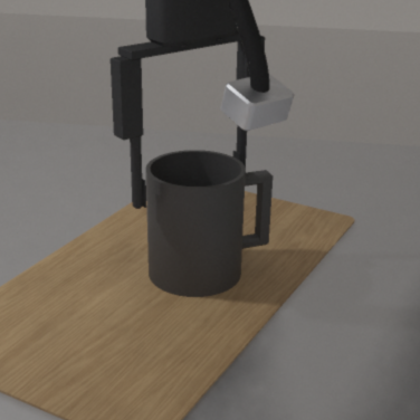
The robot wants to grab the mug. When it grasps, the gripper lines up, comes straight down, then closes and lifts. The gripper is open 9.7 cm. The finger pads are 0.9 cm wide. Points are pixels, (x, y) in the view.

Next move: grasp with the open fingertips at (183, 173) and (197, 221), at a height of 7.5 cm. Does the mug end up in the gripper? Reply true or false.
true
